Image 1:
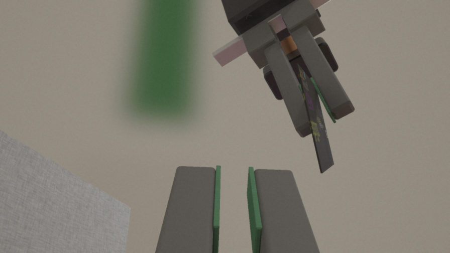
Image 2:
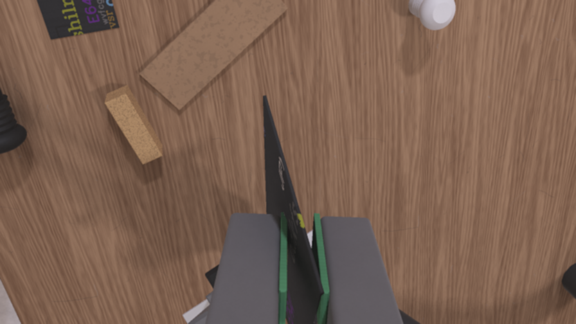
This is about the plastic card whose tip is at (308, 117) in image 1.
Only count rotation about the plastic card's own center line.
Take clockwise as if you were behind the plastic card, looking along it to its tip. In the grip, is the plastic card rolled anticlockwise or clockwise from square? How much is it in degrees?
15° anticlockwise
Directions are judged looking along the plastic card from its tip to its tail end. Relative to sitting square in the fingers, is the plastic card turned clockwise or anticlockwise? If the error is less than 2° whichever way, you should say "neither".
Clockwise
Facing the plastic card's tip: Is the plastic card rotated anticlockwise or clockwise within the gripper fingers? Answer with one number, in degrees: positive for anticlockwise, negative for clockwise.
-15
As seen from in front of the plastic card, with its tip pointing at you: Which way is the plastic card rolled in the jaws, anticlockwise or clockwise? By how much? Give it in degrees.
15° clockwise
